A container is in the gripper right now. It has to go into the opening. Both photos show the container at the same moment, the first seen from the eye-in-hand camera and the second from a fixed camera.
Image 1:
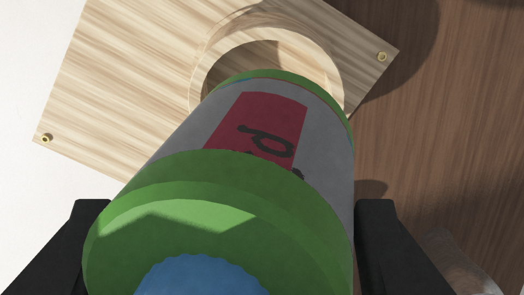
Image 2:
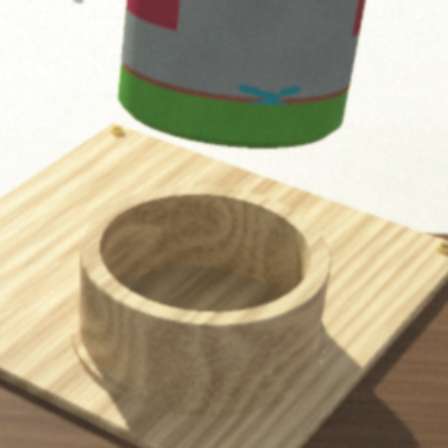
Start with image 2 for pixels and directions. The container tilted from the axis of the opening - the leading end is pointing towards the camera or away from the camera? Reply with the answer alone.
Towards
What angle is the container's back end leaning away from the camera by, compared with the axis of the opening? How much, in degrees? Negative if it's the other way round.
11
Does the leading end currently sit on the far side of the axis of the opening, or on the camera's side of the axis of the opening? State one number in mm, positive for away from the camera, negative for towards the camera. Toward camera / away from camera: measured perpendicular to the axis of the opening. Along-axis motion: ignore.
-1.3
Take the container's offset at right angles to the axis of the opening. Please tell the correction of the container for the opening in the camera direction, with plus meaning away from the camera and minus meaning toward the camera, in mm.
+1.3 mm
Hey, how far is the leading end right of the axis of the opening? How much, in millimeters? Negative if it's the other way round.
2.5
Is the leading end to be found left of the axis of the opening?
No
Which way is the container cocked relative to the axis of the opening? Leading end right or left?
Left
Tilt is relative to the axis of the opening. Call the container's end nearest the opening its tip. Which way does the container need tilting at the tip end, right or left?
Right
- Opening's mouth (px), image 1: (266, 105)
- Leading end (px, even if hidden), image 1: (271, 145)
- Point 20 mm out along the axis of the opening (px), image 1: (266, 129)
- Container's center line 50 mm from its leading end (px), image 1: (230, 250)
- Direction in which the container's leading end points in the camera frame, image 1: [0.19, -0.44, 0.88]
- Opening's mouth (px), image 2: (204, 249)
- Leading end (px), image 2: (228, 115)
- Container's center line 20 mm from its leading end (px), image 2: (241, 21)
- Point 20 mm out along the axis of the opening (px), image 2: (211, 175)
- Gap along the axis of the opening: 36.1 mm
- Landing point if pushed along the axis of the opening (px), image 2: (215, 253)
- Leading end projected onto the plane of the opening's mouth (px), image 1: (270, 99)
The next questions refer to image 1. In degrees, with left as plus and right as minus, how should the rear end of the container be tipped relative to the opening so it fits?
-11°
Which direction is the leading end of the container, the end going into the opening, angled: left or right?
right
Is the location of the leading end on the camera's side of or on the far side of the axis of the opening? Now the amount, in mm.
Camera's side, 2.4 mm
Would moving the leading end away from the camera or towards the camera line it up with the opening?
Away
